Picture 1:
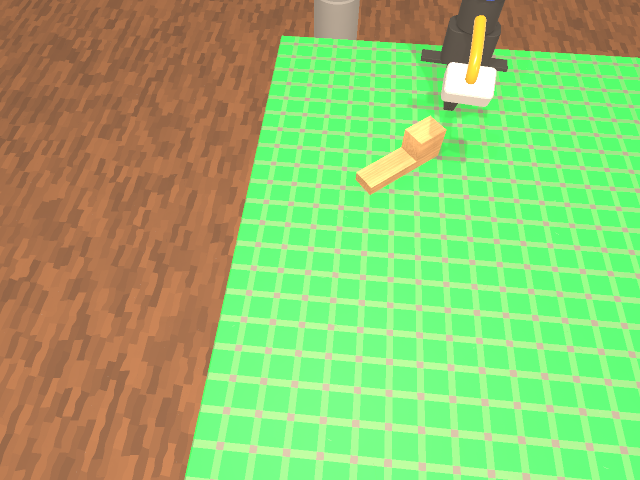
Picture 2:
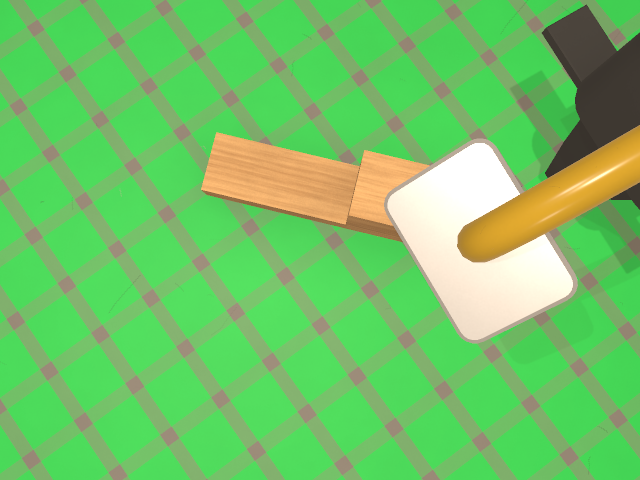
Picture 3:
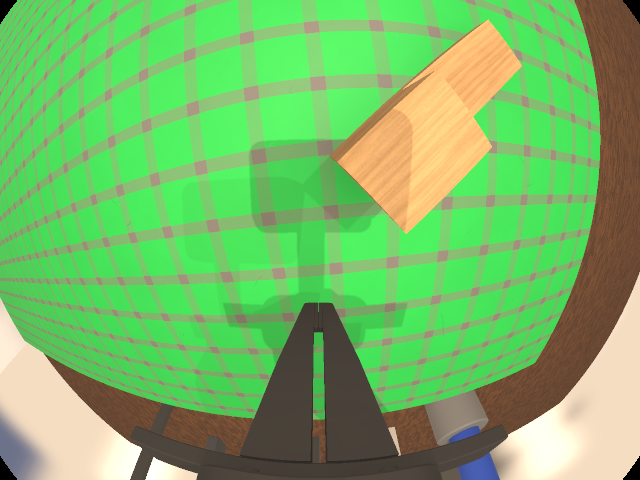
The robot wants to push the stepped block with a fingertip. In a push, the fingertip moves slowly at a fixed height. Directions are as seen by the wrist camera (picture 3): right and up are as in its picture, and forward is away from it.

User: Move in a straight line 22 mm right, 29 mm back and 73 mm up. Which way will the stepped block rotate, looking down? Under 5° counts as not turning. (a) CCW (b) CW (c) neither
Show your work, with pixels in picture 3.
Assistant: The push goes from [318, 305] to [369, 153].
In picture 3, it goes mostly up.
The center of mass is at [427, 116].
The push's line passes left of the center of mass.
Pushing up, left of the center of mass, turns it clockwise.
Answer: b
